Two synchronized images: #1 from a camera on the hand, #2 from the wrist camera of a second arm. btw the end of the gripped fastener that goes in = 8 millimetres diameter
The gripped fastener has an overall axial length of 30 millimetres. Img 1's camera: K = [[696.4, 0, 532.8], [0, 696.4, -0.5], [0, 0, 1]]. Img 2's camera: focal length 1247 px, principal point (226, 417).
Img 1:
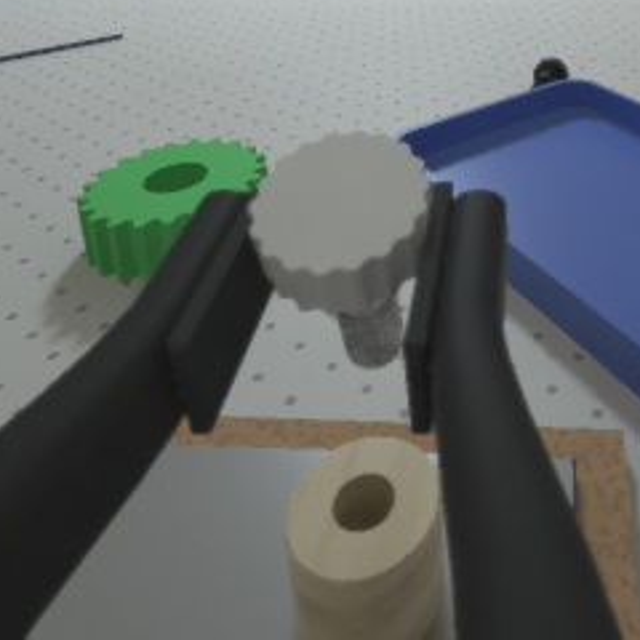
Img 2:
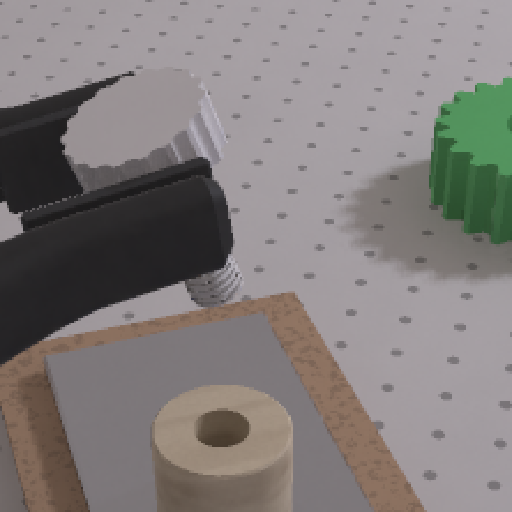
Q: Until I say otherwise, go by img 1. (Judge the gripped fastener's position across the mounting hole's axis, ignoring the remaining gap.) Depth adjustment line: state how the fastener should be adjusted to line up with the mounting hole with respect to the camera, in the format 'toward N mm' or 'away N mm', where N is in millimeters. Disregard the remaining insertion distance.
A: away 2.0 mm

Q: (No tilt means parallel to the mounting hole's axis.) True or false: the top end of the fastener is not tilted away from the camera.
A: True

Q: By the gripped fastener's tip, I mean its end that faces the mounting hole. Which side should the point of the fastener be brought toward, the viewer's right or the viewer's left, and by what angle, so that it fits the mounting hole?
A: The viewer's left, 5°

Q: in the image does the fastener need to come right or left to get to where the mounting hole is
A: left

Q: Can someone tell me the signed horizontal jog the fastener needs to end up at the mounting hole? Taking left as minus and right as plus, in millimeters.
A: -3.3 mm
